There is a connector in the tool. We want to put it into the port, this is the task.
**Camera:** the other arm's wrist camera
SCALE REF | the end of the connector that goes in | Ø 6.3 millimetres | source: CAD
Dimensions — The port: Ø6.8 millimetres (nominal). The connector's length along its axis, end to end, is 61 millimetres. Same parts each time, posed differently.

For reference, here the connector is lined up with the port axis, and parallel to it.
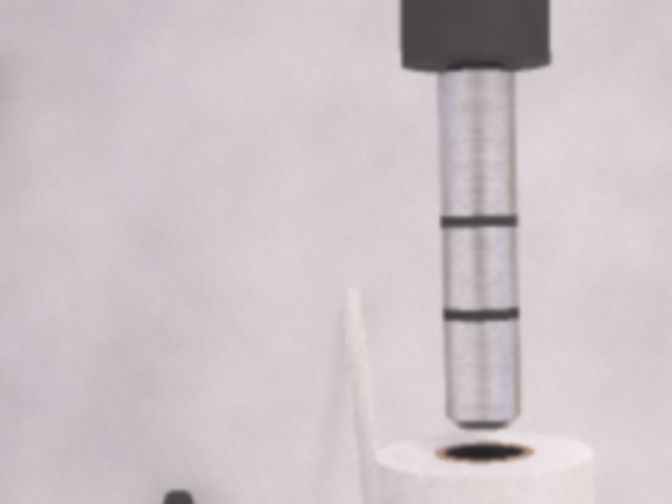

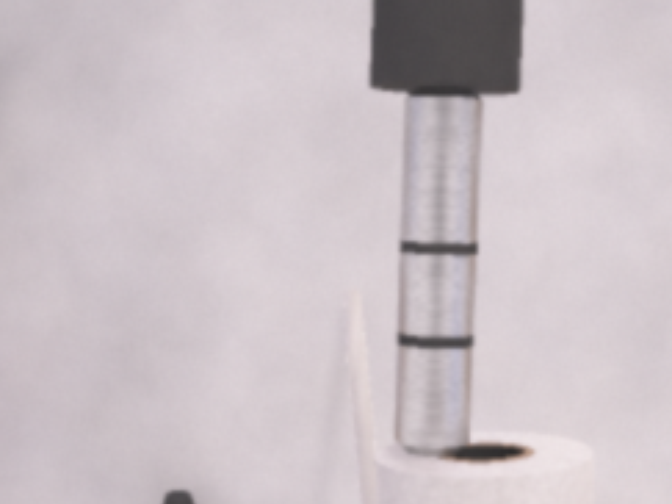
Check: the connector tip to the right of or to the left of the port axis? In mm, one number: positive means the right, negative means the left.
-4.4
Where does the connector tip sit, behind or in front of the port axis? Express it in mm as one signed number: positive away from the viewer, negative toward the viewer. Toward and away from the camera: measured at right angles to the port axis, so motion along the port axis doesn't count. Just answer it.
-0.1

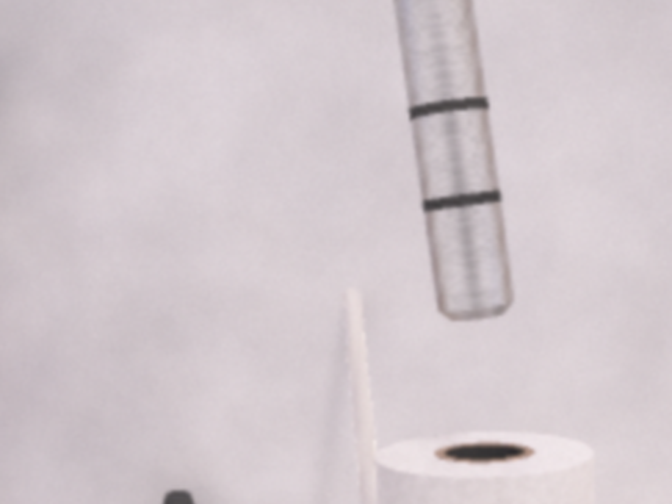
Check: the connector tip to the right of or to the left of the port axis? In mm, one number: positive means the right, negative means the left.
-0.3
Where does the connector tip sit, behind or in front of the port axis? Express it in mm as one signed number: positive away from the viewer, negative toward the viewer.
-1.4

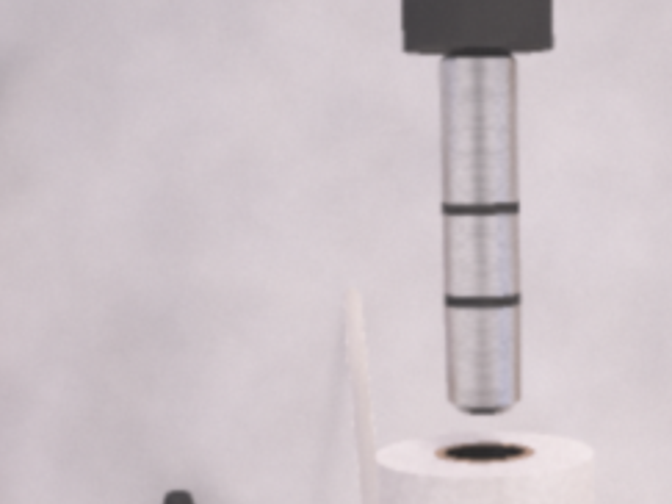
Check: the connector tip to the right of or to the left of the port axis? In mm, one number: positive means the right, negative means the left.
0.1
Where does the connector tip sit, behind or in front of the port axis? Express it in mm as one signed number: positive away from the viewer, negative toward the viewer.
1.3

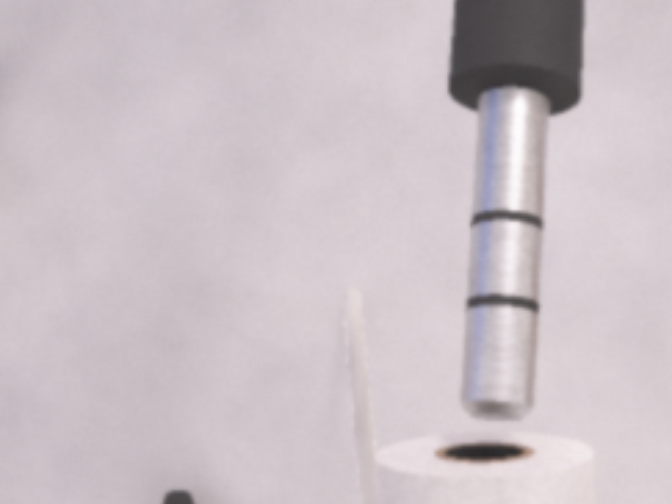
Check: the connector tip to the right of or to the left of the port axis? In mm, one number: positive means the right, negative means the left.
1.1
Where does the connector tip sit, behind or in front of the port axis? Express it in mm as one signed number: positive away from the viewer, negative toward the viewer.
1.6

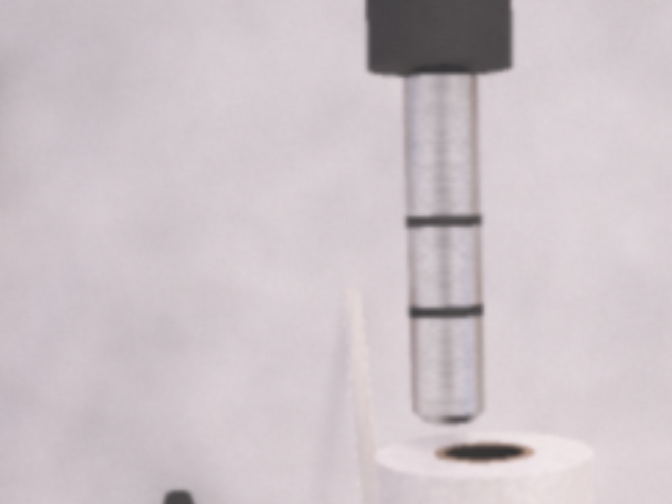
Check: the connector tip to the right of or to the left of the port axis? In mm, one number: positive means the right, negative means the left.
-2.9
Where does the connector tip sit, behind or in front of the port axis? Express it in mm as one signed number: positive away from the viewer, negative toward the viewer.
2.4

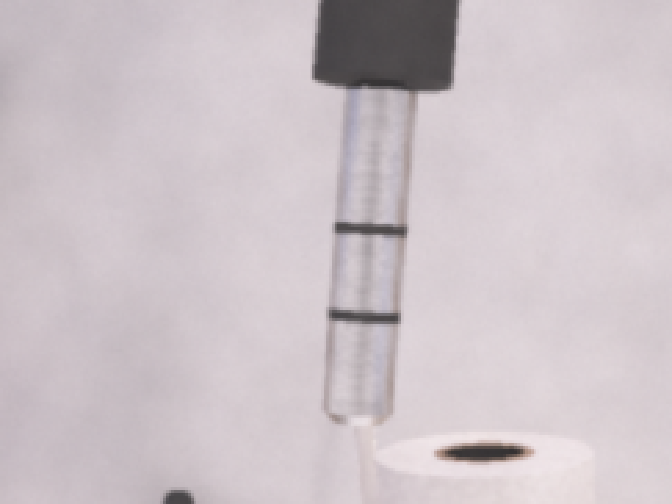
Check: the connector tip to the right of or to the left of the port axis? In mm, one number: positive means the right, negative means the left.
-10.8
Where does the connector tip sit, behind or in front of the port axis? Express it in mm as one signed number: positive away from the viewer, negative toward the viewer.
6.0
